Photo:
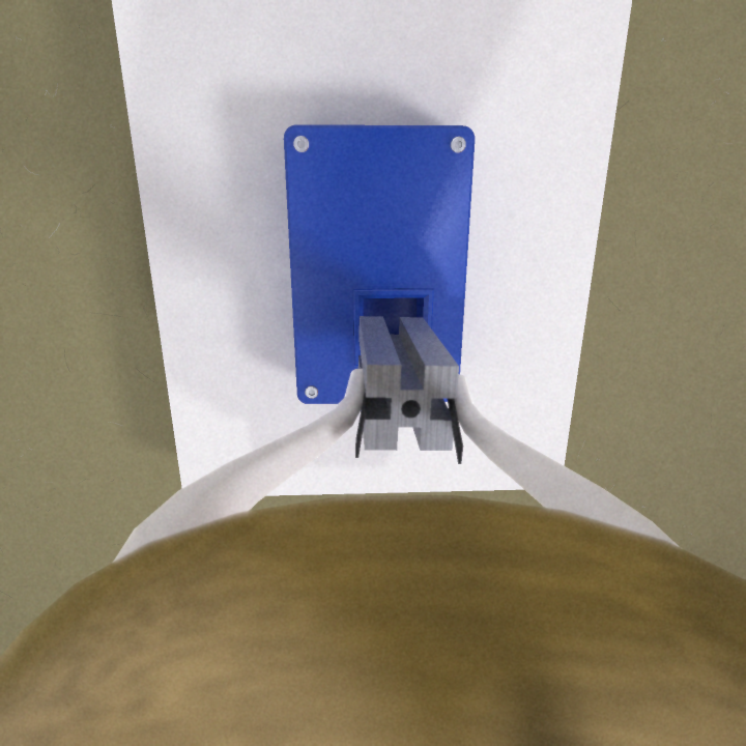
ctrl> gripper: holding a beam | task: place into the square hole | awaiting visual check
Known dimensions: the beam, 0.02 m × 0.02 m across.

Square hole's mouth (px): (393,328)
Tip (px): (390,347)
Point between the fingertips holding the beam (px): (408,376)
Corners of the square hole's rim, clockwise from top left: (363,299), (424,298), (422,356), (363,357)
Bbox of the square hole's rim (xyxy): [363, 298, 424, 357]
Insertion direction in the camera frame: [-0.05, -0.36, 0.93]
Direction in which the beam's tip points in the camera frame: [-0.05, -0.29, 0.96]
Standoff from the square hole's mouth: 15.3 mm
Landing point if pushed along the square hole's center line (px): (386,333)
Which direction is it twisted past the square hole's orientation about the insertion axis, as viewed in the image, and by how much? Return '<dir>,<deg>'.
clockwise,2
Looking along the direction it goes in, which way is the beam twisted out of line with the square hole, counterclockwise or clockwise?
It's twisted 2° clockwise out of line.
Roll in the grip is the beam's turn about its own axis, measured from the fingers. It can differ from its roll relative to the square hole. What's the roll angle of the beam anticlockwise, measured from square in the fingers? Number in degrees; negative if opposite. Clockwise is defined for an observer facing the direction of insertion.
0
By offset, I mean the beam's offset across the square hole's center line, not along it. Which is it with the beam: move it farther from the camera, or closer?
Move it closer to the camera, 1.2 mm.
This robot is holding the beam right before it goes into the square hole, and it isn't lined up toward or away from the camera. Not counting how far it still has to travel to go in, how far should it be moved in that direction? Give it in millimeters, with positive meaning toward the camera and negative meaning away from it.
+1.2 mm
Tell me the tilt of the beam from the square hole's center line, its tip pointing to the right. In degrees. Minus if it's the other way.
-1
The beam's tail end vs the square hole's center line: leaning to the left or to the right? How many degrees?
Right, 1°
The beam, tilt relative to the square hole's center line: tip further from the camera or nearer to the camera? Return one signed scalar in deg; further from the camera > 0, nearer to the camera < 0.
4
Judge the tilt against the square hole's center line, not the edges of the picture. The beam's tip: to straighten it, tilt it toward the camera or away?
Toward, by 4°.
